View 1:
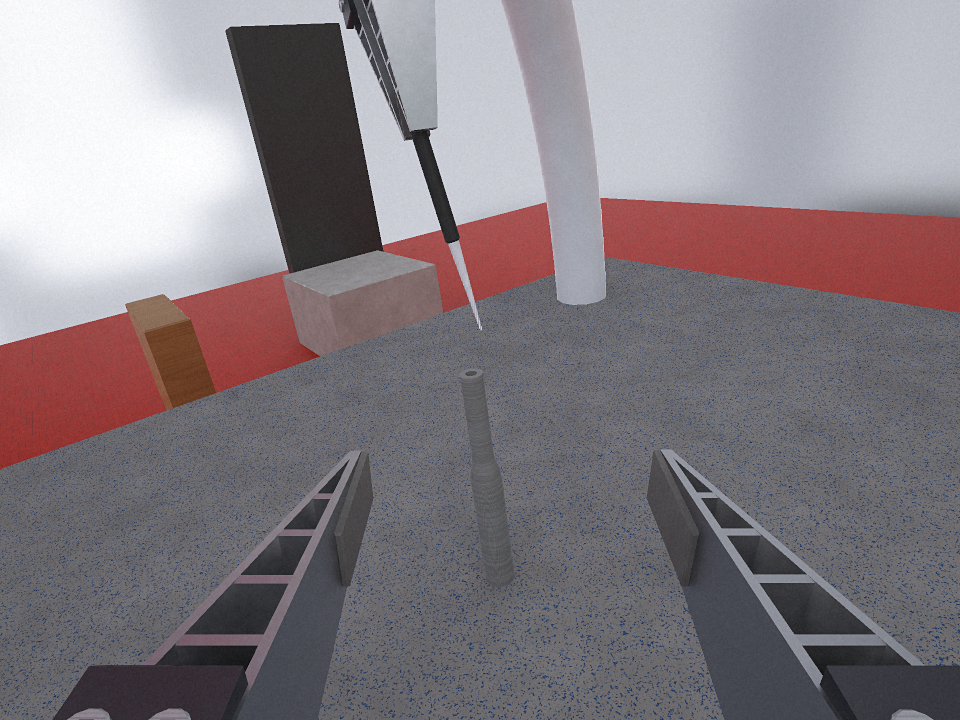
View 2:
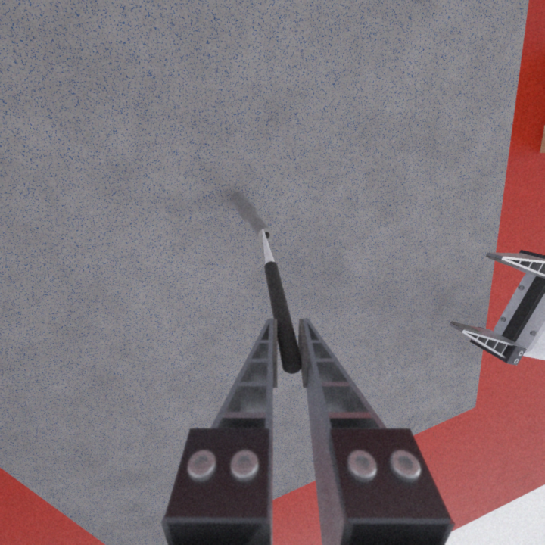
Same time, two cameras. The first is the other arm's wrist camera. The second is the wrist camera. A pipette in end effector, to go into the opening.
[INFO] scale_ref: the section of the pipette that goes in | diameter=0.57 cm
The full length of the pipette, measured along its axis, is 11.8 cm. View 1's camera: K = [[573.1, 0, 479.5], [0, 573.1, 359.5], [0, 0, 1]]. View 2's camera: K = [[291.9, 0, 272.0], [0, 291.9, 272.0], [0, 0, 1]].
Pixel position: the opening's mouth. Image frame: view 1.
(471, 373)

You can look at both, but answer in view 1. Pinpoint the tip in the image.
(481, 330)

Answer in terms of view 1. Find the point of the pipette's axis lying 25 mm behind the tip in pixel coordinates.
(466, 284)

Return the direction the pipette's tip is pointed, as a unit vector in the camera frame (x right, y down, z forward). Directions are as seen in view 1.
[0.29, 0.90, 0.32]

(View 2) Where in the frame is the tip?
(262, 229)

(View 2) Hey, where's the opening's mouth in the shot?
(266, 235)

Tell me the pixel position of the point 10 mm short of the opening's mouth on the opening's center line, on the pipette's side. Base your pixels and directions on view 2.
(269, 239)

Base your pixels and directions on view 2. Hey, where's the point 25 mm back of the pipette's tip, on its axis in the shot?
(266, 247)

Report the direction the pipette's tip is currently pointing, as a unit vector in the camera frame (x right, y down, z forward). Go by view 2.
[-0.12, -0.55, 0.83]

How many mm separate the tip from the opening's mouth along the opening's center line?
19.2 mm

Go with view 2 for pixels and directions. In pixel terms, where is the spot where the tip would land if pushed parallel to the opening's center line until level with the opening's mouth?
(257, 222)

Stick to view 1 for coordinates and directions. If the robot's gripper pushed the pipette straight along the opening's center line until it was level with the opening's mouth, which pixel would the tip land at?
(485, 363)

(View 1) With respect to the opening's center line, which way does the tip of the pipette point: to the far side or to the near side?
Near side

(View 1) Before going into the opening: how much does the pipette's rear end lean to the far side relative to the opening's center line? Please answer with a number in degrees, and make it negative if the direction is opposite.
5

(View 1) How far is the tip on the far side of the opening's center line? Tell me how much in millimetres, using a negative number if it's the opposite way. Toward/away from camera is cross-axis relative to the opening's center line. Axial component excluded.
10.0

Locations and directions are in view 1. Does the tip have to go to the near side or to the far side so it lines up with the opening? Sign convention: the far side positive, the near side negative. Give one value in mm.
-10.0

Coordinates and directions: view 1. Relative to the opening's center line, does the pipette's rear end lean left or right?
Left

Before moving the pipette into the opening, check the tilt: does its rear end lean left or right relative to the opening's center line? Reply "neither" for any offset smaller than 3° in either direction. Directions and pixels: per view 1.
Left

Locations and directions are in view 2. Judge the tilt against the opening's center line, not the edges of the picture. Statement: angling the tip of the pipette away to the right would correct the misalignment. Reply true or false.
false

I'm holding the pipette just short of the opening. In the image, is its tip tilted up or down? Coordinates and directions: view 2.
Up

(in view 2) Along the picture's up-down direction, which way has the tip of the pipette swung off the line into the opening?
Upward
